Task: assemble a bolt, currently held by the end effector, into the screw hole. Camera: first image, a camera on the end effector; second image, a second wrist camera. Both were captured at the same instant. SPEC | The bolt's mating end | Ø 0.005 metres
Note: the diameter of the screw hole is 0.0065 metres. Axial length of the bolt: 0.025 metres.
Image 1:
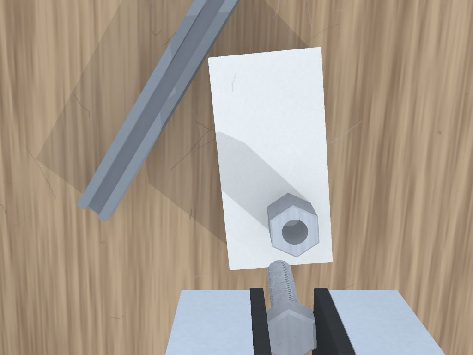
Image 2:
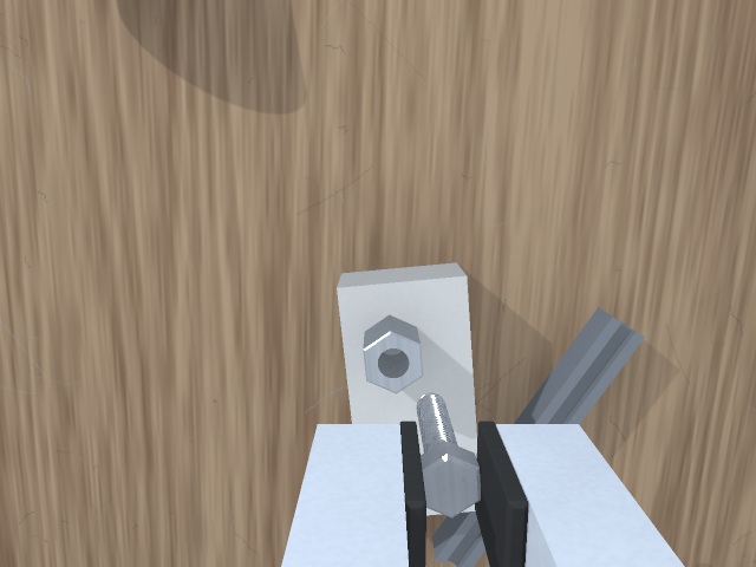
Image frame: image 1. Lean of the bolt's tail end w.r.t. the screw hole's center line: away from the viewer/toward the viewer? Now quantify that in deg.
0 degrees
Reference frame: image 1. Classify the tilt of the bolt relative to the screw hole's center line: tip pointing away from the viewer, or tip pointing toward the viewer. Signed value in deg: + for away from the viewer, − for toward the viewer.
0
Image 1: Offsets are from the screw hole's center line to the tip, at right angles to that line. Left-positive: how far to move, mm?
-5.6 mm
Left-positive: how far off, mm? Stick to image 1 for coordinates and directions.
5.6 mm
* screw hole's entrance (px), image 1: x=294, y=232
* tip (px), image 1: x=279, y=271
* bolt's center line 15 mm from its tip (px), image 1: x=285, y=306
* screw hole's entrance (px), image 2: x=393, y=363
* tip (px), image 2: x=430, y=405
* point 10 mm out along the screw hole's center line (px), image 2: x=394, y=381
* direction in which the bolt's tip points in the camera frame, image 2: [-0.02, -0.21, 0.98]
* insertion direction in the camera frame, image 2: [-0.01, -0.21, 0.98]
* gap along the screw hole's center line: 22.6 mm
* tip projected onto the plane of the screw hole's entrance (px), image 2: x=421, y=360
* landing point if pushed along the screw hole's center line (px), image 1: x=272, y=234
